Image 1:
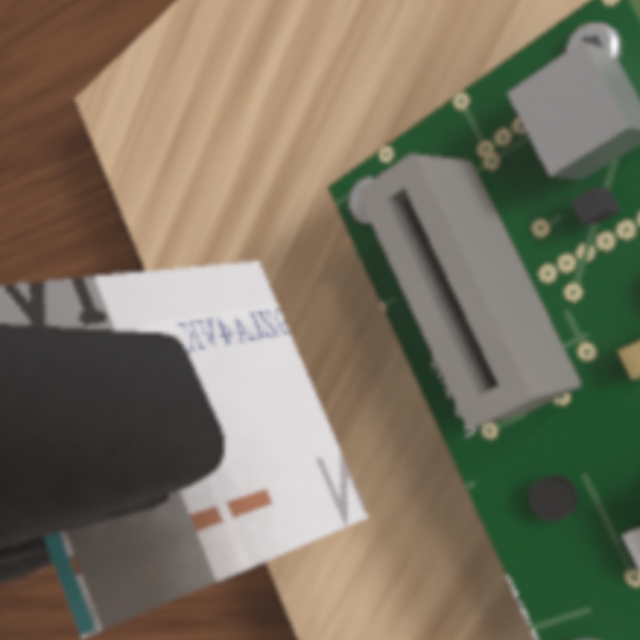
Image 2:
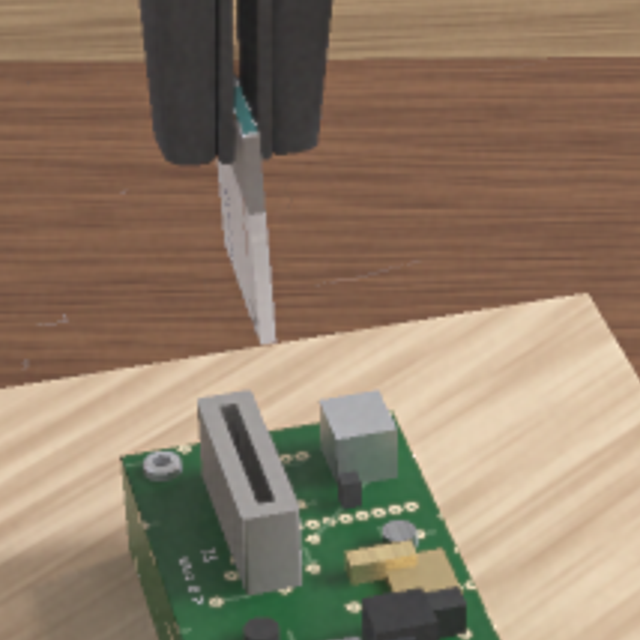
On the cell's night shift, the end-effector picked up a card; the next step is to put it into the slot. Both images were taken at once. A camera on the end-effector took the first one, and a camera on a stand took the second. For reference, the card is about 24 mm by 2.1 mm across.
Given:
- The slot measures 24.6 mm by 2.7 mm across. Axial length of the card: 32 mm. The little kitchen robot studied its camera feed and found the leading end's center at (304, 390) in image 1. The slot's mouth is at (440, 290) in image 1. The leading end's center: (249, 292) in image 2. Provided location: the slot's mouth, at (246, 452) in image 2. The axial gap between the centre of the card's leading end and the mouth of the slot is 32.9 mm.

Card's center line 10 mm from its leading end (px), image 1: (233, 408)
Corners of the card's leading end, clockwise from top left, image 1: (243, 272), (259, 261), (369, 516), (351, 524)
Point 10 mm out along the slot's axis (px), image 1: (395, 293)
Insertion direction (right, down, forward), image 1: [0.65, -0.09, 0.76]
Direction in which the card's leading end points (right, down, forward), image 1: [0.65, -0.13, 0.74]
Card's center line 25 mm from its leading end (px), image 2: (235, 132)
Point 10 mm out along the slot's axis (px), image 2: (243, 396)
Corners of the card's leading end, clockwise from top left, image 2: (224, 244), (239, 241), (276, 343), (260, 345)
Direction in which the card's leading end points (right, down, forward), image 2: [0.01, 0.72, 0.69]
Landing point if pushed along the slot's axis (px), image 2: (261, 488)
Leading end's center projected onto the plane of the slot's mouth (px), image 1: (475, 360)
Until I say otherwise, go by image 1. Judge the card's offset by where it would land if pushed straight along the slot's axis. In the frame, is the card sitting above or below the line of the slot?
Below
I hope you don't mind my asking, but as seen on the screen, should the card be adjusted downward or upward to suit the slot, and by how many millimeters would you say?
Upward, 8.2 mm
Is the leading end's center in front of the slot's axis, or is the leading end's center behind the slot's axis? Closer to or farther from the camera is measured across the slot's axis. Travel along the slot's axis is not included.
In front
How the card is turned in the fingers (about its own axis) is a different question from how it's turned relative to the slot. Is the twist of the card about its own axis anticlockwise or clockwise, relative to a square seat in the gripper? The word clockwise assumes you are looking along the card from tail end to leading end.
Clockwise
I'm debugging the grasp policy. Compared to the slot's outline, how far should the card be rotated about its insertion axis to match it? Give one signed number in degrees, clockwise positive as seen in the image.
-1.8°
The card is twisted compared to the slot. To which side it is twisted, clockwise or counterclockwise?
Clockwise
